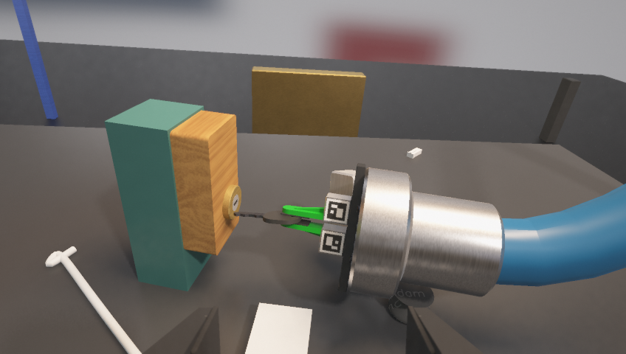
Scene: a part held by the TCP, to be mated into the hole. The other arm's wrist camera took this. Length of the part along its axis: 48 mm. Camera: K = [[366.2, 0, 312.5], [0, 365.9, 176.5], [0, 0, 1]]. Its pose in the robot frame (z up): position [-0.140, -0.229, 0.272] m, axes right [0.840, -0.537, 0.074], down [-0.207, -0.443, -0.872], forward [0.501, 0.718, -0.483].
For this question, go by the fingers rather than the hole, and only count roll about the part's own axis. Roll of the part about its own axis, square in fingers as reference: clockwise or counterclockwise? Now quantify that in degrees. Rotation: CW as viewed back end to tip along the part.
Unclear from this view: somewhere between 8° clockwise and 41° counterclockwise. A closer look or another angle would help.

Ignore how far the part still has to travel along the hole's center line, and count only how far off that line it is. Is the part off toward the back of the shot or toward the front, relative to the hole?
Toward the front

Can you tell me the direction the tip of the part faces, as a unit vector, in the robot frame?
[-0.73, 0.68, -0.11]

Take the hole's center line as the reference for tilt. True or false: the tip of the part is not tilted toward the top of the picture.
True

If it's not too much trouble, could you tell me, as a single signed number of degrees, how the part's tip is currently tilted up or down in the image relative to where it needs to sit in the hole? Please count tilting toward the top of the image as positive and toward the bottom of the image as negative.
-5°

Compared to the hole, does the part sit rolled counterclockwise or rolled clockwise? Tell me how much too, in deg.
Hard to tell from this view: somewhere between 33° clockwise and 16° counterclockwise. I'd look again from closer, or from another side.

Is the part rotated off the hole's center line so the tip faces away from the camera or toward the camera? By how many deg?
4° away

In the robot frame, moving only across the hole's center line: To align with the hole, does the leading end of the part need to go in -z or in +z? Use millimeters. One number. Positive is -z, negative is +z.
+3

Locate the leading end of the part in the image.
(234, 213)

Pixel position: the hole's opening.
(235, 202)

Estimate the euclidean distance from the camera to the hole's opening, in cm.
28.4 cm

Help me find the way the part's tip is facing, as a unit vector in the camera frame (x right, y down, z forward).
[-0.98, -0.05, 0.18]

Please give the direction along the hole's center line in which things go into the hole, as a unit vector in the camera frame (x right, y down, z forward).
[-0.98, -0.15, 0.12]

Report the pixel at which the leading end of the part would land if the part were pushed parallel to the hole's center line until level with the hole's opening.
(226, 212)

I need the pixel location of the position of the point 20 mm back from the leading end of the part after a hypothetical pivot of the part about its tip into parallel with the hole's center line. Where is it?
(261, 218)
